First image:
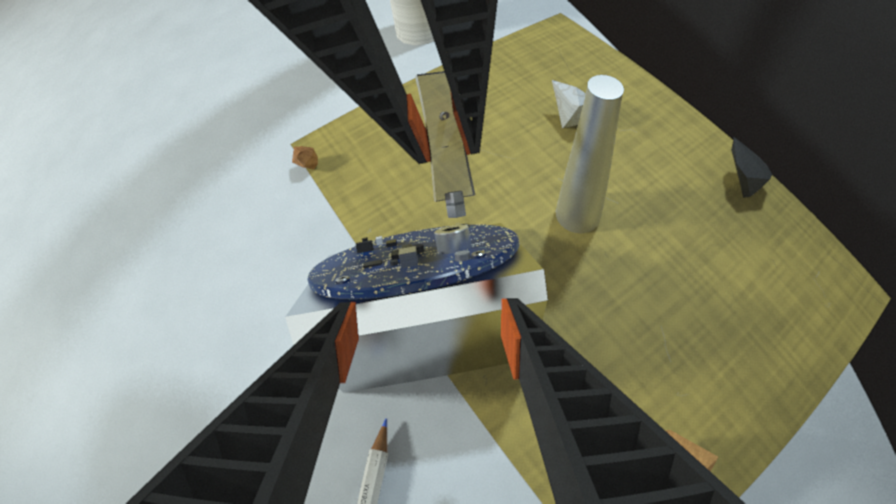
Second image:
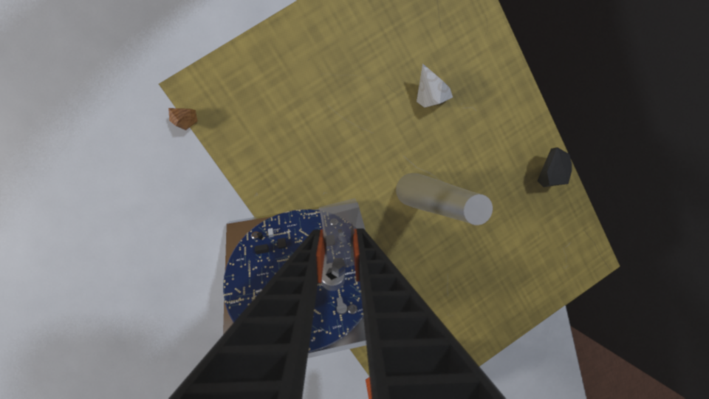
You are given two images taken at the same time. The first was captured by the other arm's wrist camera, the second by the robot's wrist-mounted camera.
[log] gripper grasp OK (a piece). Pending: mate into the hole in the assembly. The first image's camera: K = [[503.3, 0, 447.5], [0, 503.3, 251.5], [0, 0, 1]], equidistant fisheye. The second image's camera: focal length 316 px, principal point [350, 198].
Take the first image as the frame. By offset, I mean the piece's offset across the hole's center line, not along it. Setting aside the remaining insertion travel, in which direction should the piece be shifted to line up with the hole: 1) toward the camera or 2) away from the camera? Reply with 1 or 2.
2

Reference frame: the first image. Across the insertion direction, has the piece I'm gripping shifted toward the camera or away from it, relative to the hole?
It has shifted toward the camera.

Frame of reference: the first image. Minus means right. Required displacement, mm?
3.9 mm

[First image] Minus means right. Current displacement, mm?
-3.9 mm

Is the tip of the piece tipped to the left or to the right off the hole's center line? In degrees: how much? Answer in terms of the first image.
1.7° left

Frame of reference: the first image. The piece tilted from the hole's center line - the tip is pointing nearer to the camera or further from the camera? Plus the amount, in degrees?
2.7° nearer
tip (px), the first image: [457, 216]
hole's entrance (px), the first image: [451, 229]
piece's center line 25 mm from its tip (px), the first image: [449, 163]
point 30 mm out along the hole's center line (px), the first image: [440, 167]
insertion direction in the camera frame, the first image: [0.17, 0.96, 0.24]
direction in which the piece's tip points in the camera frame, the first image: [0.15, 0.97, 0.19]
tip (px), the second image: [338, 271]
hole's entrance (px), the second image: [332, 273]
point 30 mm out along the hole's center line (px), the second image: [330, 252]
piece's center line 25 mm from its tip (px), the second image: [338, 252]
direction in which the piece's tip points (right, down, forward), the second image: [-0.04, 0.65, 0.76]
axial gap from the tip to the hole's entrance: 0.0058 m
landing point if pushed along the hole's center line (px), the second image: [338, 275]
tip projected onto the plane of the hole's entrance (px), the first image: [459, 228]
